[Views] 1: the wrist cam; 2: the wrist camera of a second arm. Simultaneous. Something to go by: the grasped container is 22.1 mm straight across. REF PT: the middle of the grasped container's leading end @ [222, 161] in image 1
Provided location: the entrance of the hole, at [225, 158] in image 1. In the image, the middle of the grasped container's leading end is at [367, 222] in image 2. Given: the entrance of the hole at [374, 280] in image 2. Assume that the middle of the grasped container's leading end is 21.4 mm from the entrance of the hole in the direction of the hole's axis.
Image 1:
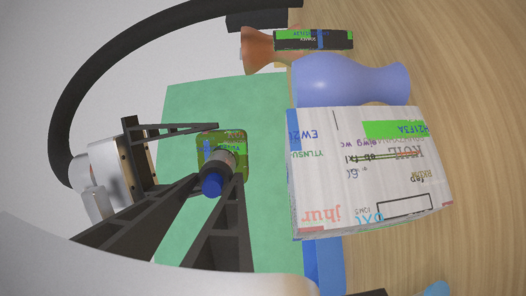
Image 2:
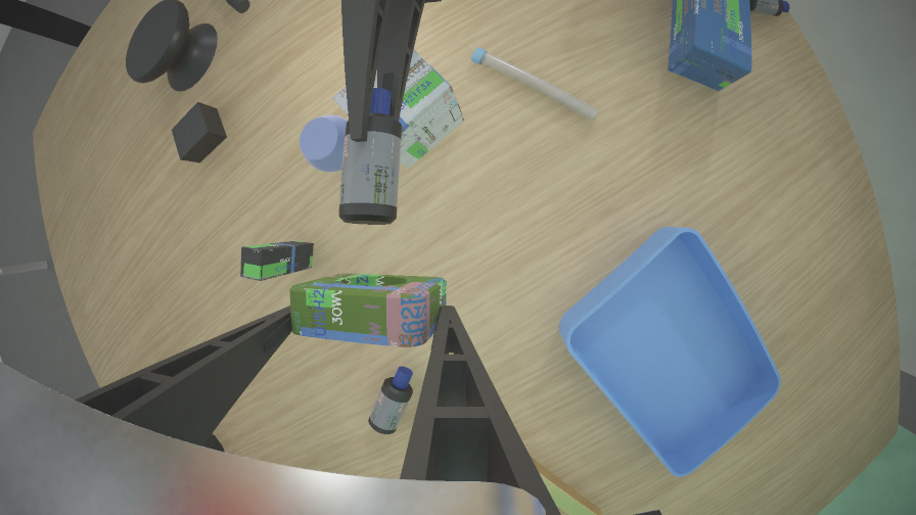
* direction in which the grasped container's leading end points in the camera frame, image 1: [-0.08, -0.24, 0.97]
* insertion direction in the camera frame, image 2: [-0.02, 1.00, 0.09]
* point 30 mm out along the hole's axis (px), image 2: [375, 199]

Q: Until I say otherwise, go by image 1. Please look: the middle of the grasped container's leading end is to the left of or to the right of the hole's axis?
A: right

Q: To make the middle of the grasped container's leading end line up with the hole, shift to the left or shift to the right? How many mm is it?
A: left, 2.0 mm
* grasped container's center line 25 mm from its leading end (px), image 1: [217, 172]
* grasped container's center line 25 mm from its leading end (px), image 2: [371, 158]
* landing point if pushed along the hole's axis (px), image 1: [227, 154]
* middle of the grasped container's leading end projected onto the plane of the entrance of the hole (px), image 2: [367, 279]
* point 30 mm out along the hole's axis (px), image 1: [217, 170]

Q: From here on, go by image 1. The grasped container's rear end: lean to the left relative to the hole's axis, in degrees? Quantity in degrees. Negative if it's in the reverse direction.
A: -4

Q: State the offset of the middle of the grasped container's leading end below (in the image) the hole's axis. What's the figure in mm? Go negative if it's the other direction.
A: -3.9
